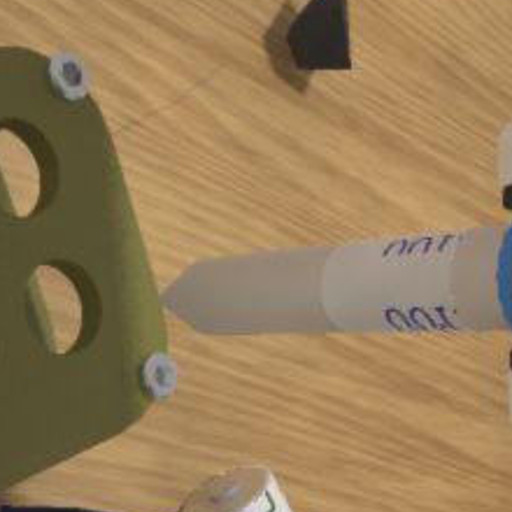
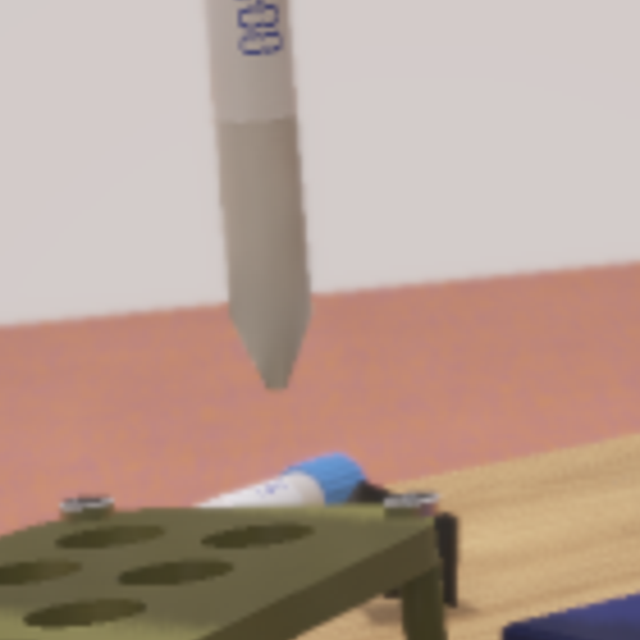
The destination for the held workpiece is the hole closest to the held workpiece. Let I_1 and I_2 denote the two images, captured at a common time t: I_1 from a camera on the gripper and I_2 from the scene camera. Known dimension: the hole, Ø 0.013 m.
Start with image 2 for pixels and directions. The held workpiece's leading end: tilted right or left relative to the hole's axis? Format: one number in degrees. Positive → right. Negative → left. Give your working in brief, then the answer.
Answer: Leading end at [277, 387]
30 mm back along its center line: [256, 123]
If it were straight, that would be at [248, 120]
The difference has a component of 6.5 px right
At about 9.09 px/mm, that's 6.5 / 9.09 = 0.7 mm
Its rear end leans asin(0.7 / 30) = 1° that way, so its leading end points left
=> -1
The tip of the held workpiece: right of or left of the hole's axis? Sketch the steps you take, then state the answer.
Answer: Leading end at [277, 387], hole at [258, 535]
Gap along the axis ≈ 16.1 mm
Pushed straight in, it lands at [291, 528]
Its miss has a component of 34.3 px right
Scale that way ≈ 8.88 px/mm
Offset = 34.3 / 8.88 = 3.9 mm
=> Right
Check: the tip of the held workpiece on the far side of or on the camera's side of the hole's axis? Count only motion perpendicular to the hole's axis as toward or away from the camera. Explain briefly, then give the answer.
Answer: Image 2: leading end at [277, 387], hole at [258, 535]
Image 1: leading end at [166, 299], hole at [64, 306]
Let g be the gap along the axis, d the offset away from image 2's camera, and s the offset to the right in image 2
s ≈ 3.9 mm
In image 2 it looks 16.3 mm out along the axis: 0.98 g + 0.18 d = 16.3
In image 1 it looks 1.9 mm across the axis (down is positive): -0.57 d + 0.82 s = 1.9
Solving: g = 16.2 mm, d = 2.3 mm
=> Far side
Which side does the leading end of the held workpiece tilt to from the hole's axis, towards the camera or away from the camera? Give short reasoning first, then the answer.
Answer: If it were straight, the held workpiece would be seen about 82° from end-on
It's seen about 75° from end-on
Its rear end leans 82 - 75 = 7° towards the camera, so its leading end points away from the camera
=> Away
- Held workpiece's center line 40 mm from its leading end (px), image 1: [423, 283]
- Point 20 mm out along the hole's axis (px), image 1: [160, 285]
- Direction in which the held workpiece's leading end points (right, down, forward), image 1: [-0.59, -0.07, 0.80]
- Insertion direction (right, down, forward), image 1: [-0.64, 0.03, 0.77]
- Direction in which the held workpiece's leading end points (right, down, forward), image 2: [0.06, 0.95, 0.31]
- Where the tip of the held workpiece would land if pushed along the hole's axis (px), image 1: [90, 315]
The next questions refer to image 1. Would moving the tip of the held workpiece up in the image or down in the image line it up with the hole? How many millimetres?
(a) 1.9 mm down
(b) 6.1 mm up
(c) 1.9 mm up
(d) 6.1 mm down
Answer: c
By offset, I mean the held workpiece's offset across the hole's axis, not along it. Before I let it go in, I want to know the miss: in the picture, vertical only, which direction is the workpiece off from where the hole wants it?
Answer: Down
